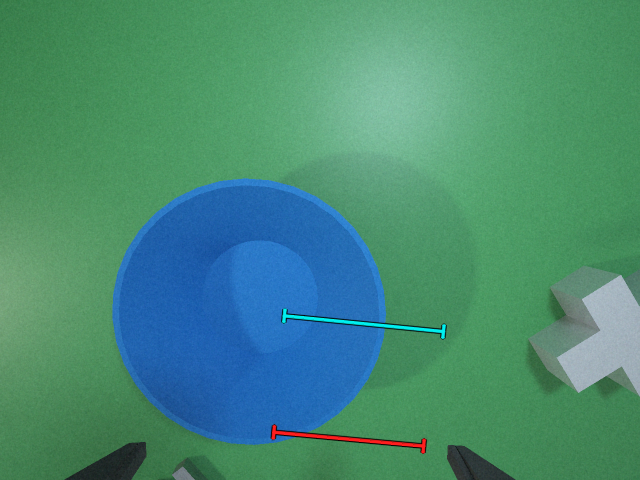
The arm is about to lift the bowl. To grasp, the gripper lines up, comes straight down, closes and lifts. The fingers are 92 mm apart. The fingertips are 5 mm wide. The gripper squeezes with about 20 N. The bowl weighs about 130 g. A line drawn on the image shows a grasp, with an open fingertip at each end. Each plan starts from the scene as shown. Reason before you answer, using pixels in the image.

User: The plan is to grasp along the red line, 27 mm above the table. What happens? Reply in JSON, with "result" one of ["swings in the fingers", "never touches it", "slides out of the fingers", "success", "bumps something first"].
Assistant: Open fingertips: (273, 432) and (423, 446)
Way in: a finger hits the bowl at (256, 443).
Answer: {"result": "bumps something first"}

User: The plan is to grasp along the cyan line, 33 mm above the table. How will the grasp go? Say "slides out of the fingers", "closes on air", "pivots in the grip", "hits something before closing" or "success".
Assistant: Open fingertips: (284, 315) and (443, 331)
Way in: clear.
The fingers overlap it by 11 mm from their tips.
Width at the pads: 12 mm
Once gripped, the pads press on it about 25° from head-on.
Weight: about 130 g
Center of mass: (256, 303), 68 mm horizontally from the middle of where it's gripped
That's more twist than the pads can resist.
Answer: pivots in the grip
